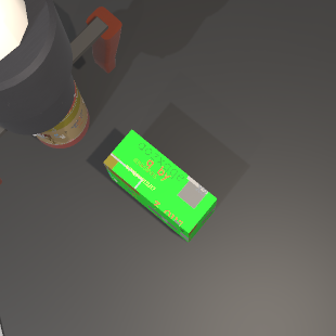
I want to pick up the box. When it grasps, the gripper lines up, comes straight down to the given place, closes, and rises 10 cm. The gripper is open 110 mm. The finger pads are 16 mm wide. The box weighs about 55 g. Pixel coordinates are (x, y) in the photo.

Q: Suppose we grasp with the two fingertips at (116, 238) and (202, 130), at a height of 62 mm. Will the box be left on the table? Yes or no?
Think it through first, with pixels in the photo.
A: Way in: clear.
The fingers overlap it by 11 mm from their tips.
Width at the pads: 34 mm
Once gripped, the pads press on it head-on.
Weight: about 55 g
Center of mass: (161, 188), 1 mm horizontally from the middle of where it's gripped
The pads can hold that.
Answer: No
